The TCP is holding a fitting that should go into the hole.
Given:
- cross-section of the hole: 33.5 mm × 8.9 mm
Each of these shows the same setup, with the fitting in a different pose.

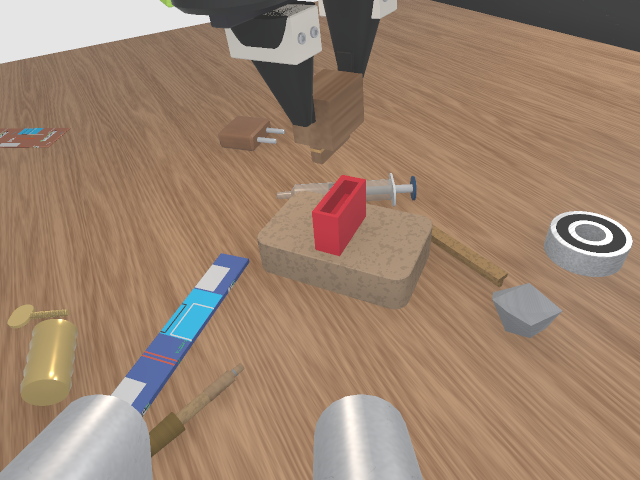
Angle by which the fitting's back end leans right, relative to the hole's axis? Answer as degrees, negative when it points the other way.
-2

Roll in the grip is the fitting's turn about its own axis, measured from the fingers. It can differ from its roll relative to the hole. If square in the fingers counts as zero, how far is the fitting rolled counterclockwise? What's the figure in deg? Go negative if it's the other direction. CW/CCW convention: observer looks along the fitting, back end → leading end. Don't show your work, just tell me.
+3

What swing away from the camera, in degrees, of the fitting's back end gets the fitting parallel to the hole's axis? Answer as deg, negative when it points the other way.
+1

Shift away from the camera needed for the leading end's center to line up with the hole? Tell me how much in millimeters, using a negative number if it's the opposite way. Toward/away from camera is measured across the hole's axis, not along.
-6.7
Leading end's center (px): [331, 149]
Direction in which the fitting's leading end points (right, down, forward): [0.09, 0.75, 0.65]

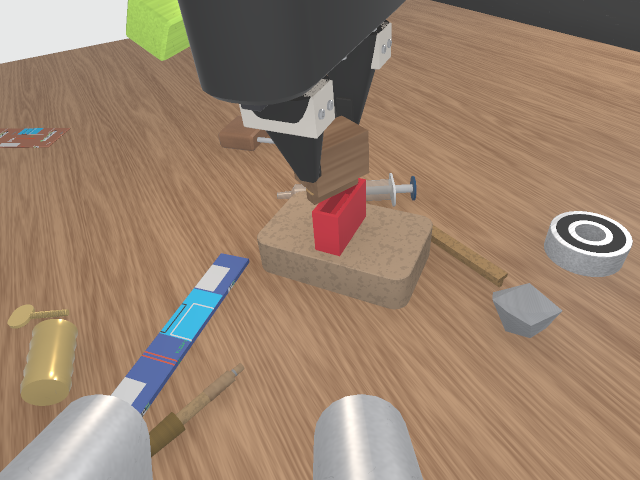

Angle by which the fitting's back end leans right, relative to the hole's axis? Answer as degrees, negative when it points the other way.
-1

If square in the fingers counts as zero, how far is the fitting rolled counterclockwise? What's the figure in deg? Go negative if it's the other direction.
-30

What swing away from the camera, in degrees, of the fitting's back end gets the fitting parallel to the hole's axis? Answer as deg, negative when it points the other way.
+2

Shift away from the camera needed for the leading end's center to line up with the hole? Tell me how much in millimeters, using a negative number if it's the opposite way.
-0.4
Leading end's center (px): [333, 192]
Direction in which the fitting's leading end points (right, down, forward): [0.08, 0.74, 0.66]

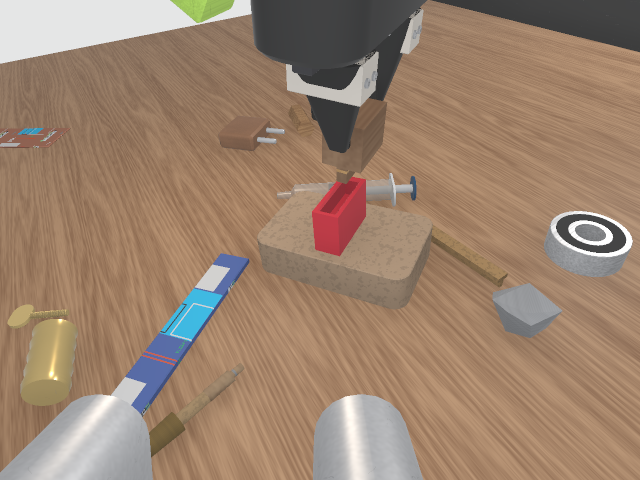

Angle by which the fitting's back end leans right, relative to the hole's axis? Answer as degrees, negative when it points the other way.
+4

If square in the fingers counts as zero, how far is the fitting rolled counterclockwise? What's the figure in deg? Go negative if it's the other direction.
0

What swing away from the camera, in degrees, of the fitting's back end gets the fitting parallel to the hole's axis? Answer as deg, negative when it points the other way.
+3

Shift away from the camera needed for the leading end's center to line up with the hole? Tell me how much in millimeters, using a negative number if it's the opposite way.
-14.5
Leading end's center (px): [351, 169]
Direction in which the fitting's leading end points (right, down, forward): [-0.01, 0.74, 0.67]

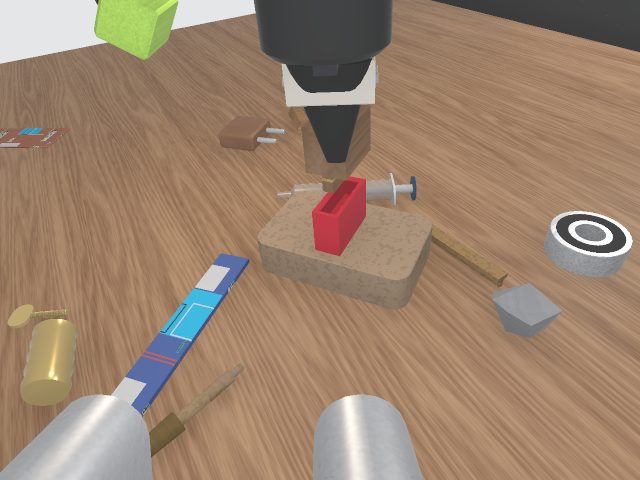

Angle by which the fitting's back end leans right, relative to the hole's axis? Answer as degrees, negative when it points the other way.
0

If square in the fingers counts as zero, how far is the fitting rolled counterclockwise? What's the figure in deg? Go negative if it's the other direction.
-22

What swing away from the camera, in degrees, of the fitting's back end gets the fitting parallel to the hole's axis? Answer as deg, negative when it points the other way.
0

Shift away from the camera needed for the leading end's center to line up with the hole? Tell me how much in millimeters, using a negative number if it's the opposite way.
-0.4
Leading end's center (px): [340, 178]
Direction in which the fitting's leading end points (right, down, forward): [0.07, 0.77, 0.63]

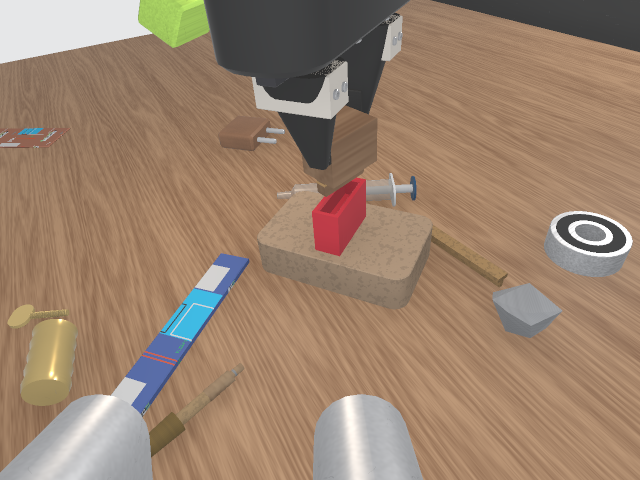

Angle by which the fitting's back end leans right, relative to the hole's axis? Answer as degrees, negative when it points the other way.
-1

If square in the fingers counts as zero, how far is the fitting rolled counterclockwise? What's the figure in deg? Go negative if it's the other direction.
-21

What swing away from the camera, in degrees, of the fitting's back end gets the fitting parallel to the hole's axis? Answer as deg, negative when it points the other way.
+3

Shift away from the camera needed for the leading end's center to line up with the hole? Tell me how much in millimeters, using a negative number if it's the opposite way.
-3.4
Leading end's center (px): [341, 182]
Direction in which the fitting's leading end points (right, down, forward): [0.07, 0.73, 0.68]

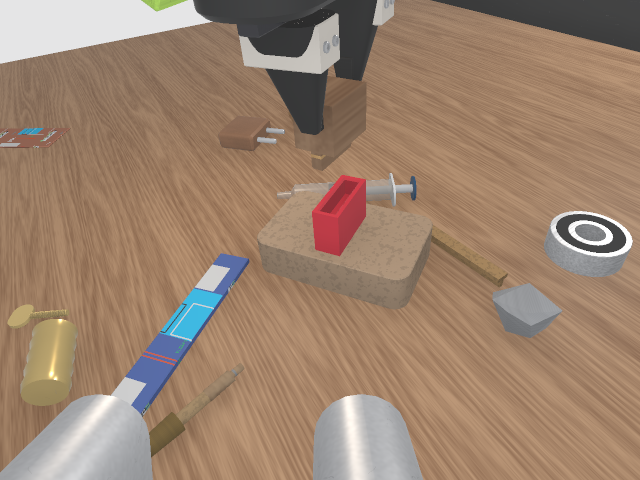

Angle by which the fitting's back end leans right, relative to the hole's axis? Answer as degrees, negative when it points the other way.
+1

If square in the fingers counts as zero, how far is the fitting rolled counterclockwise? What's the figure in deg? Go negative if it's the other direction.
-6

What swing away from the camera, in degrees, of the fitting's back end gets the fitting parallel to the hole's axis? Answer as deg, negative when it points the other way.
-1

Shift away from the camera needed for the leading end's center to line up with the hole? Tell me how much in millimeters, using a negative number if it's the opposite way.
-2.4
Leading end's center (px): [332, 157]
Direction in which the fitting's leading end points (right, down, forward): [0.05, 0.78, 0.63]

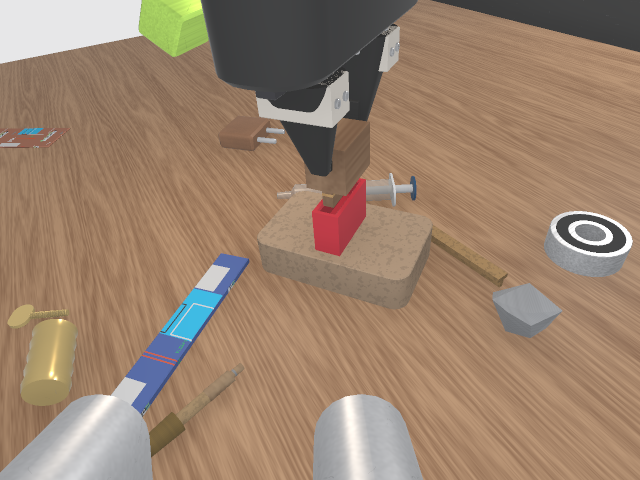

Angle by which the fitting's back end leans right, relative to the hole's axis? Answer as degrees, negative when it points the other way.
0

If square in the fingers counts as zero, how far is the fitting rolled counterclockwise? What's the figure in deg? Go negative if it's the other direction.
0

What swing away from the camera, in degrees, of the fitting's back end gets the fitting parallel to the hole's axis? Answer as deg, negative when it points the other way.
0

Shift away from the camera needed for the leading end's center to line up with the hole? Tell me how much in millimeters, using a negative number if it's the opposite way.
0.0
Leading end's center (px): [339, 192]
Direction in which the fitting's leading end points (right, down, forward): [0.06, 0.77, 0.63]

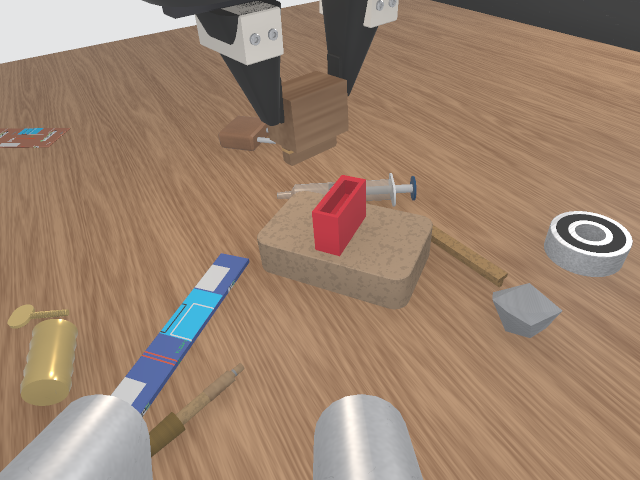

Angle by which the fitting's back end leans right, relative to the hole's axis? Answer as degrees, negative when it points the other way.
-1

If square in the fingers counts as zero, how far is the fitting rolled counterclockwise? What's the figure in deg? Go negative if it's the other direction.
-1

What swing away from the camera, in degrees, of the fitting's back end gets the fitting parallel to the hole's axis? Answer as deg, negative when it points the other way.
-1

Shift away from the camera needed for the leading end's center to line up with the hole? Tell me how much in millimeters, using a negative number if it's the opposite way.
+0.8
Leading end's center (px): [311, 154]
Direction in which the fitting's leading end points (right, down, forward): [0.07, 0.79, 0.61]
